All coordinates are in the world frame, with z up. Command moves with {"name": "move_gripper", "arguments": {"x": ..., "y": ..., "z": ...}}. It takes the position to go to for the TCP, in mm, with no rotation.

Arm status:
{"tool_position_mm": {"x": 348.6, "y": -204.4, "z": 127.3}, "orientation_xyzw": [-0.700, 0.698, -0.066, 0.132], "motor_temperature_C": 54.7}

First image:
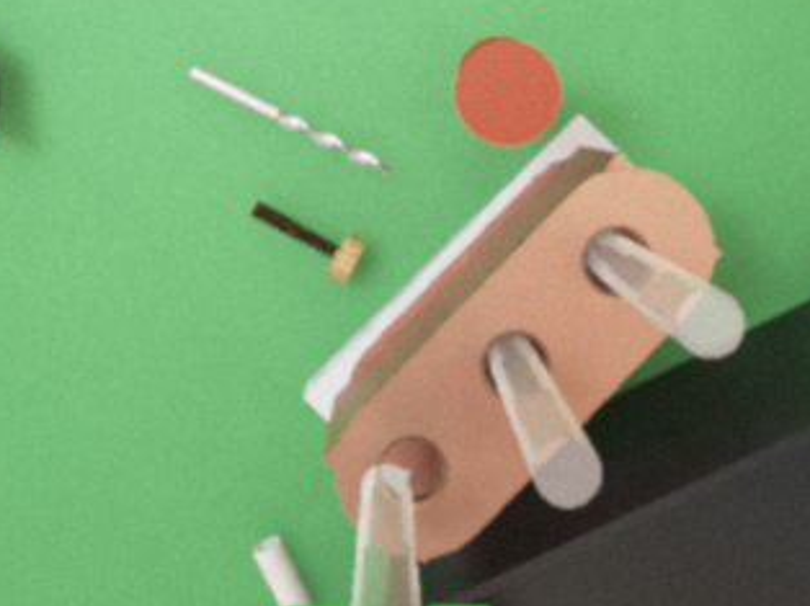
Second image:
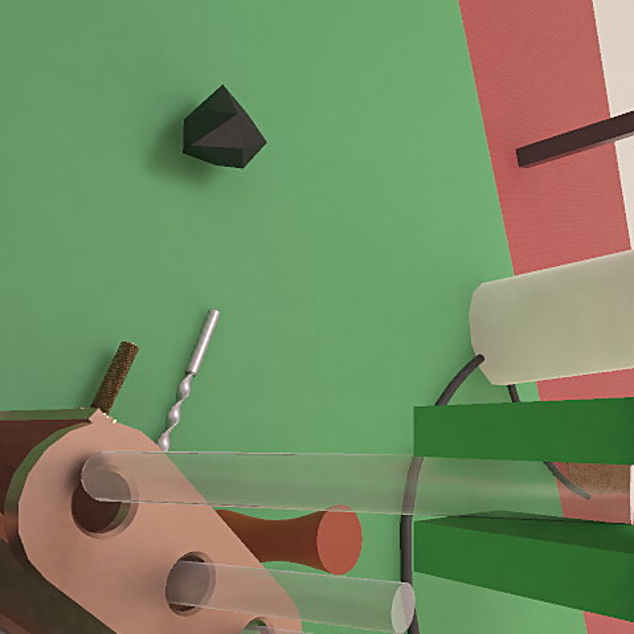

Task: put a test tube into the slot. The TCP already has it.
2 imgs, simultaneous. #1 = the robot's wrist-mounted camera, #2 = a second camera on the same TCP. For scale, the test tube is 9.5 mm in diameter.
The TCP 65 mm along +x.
{"name": "move_gripper", "arguments": {"x": 413.6, "y": -204.4, "z": 127.3}}
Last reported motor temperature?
54.7 C
